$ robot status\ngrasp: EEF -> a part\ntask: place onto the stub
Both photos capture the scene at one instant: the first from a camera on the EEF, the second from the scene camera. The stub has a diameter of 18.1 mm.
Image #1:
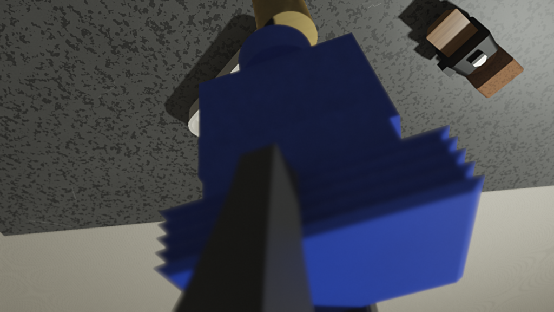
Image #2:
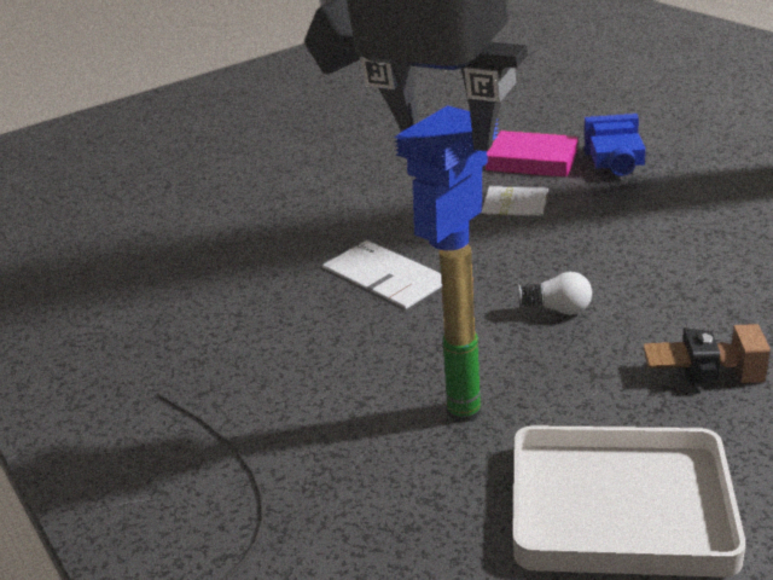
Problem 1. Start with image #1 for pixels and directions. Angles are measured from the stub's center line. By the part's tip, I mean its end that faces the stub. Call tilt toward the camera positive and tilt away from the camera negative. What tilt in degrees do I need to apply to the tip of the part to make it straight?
-2°
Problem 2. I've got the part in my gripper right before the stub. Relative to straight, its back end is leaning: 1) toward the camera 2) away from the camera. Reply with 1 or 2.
2
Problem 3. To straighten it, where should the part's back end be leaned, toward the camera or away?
It should be leaned toward the camera.
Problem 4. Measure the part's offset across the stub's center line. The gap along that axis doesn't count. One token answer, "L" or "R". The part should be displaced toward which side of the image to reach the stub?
R
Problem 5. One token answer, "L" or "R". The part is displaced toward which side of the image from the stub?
L
